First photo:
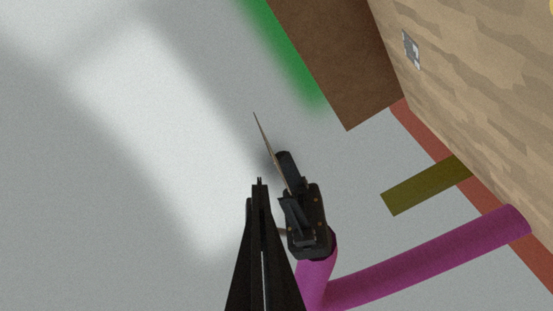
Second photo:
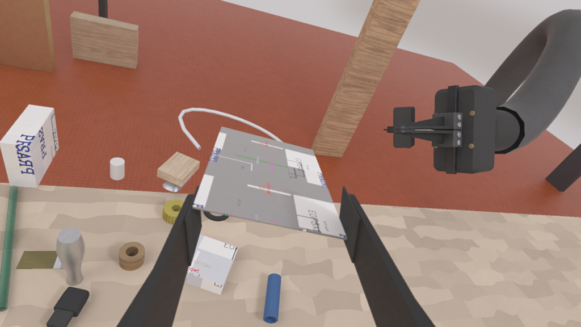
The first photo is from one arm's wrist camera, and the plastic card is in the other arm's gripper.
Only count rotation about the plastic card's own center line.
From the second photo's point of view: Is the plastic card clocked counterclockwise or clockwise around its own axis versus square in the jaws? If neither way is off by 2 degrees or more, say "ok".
clockwise

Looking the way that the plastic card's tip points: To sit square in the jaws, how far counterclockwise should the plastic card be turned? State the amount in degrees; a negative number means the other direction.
14

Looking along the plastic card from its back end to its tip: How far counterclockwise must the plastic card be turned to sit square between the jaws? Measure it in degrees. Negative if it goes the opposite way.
14

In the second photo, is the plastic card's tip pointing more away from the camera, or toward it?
away

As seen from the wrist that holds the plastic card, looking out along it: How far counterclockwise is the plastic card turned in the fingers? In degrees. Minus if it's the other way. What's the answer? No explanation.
-14
